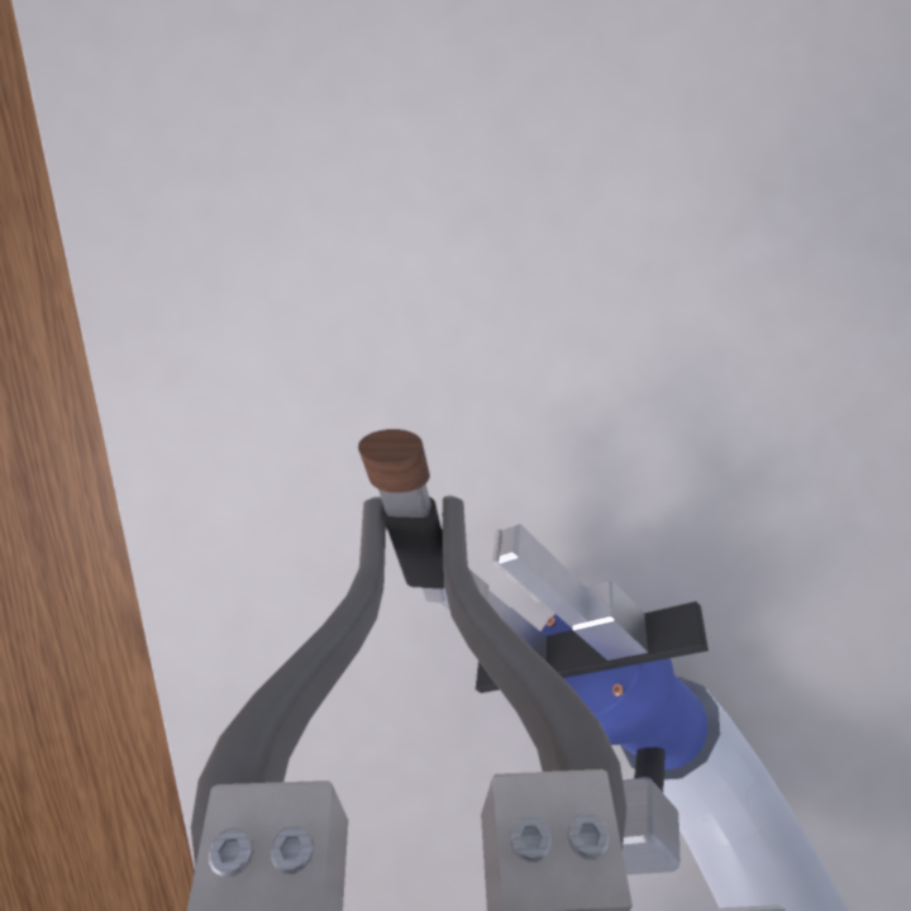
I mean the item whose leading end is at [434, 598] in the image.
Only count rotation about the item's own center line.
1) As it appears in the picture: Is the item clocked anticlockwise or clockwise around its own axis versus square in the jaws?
clockwise

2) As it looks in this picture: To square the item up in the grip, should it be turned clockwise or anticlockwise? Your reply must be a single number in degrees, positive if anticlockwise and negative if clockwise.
10

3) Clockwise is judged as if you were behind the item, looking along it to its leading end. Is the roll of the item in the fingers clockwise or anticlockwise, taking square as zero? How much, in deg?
clockwise, 10°
